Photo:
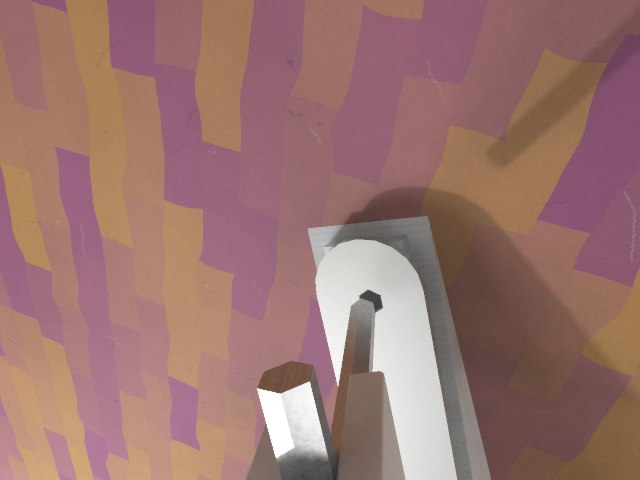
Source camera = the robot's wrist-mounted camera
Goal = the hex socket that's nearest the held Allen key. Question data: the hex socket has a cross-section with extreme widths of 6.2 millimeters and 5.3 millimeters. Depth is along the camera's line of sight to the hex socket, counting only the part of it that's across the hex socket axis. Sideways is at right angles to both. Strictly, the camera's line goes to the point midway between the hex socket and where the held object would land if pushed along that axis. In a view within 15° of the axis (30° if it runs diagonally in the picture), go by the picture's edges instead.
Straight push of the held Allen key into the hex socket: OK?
No. Swing the held Allen key's rear end 12° left and 12° away from the camera, pivoting on its tip. Shift the held Allen key 3.0 mm away from the camera. Then push it straight in.
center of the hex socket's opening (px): (370, 301)
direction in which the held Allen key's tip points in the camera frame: [0.12, -0.27, 0.95]
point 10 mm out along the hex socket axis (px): (356, 320)
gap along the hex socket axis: 9.2 mm
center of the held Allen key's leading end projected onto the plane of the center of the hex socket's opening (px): (375, 292)
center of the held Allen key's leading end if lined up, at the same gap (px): (357, 319)
